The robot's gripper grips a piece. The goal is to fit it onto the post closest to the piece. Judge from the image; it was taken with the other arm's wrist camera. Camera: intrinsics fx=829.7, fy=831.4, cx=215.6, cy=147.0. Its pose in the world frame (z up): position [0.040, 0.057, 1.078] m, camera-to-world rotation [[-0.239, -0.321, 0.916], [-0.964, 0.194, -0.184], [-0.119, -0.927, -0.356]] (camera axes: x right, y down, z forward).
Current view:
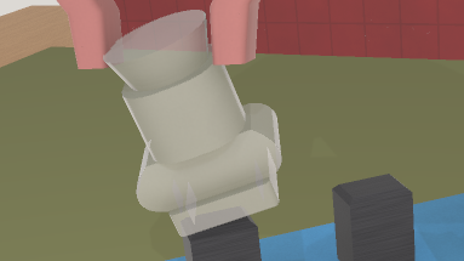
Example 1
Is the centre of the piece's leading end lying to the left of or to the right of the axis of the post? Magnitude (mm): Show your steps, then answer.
Leading end at (229,200), post at (217,218)
Gap along the axis ≈ 8.7 mm
Pushed straight on, it lands at (232,224)
Its miss has a component of 14.0 px right
Scale that way ≈ 2.96 px/mm
Offset = 14.0 / 2.96 = 4.7 mm
Final answer: Right, 4.7 mm

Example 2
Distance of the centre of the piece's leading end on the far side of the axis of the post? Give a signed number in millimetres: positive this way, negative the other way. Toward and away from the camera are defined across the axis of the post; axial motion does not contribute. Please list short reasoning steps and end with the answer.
Leading end at (229,200), post at (217,218)
Gap along the axis ≈ 8.7 mm
Pushed straight on, it lands at (232,224)
Its miss has a component of 7.1 px to the near side
Scale that way ≈ 1.3 px/mm
Offset = 7.1 / 1.3 = 5.5 mm
Final answer: -5.5

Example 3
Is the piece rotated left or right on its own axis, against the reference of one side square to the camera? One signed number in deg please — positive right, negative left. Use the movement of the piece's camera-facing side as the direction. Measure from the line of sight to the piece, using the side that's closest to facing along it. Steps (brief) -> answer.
Across its leading end, its midline runs from (181,216) to (277,184)
Square to the camera, that would run from (182,222) to (276,179)
So it's rolled about 12° left
Final answer: -12

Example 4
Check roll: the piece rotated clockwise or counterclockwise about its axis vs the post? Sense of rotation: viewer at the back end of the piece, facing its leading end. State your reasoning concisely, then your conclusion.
Across its leading end, its midline runs from (181,216) to (277,184)
Matched to the post, that would run from (183,223) to (275,177)
So it's rolled about 17° clockwise
Final answer: Clockwise

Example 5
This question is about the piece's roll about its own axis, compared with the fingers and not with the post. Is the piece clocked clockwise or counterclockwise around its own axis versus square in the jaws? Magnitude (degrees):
Counterclockwise, 13°

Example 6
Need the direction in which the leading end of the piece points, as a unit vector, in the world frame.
[0.02, -0.28, -0.96]

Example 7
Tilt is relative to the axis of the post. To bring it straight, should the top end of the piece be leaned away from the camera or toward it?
Lean it 4 degrees away from the camera.

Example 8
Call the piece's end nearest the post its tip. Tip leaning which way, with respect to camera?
Away from the camera.

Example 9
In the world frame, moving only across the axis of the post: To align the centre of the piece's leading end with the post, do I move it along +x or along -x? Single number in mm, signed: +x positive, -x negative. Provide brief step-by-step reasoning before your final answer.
Move right ≈ -4.7 mm, along [-0.20, -0.98, 0.00]
Move to the far side ≈ 5.5 mm, along [0.98, -0.20, 0.00]
x: -4.7 × -0.2 + 5.5 × 0.98 = 6.3 mm
Final answer: 6.3

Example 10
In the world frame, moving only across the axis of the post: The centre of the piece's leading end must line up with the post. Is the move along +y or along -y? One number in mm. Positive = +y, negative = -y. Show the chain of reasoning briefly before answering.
Move right ≈ -4.7 mm, along [-0.20, -0.98, 0.00]
Move to the far side ≈ 5.5 mm, along [0.98, -0.20, 0.00]
y: -4.7 × -0.98 + 5.5 × -0.2 = 3.5 mm
Final answer: 3.5

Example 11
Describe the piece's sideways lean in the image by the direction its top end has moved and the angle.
Left, 15°

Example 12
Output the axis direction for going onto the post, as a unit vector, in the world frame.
[0.00, 0.00, -1.00]

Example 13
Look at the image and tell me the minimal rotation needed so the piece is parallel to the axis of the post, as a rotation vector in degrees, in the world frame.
[16, 1, 0]

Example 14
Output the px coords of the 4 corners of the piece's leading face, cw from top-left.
(184,196), (275,164), (279,205), (179,239)

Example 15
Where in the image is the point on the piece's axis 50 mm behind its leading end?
(169,68)

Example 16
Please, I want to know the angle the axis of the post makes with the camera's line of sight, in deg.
64°

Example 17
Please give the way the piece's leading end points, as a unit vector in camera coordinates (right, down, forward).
[0.37, 0.83, 0.41]
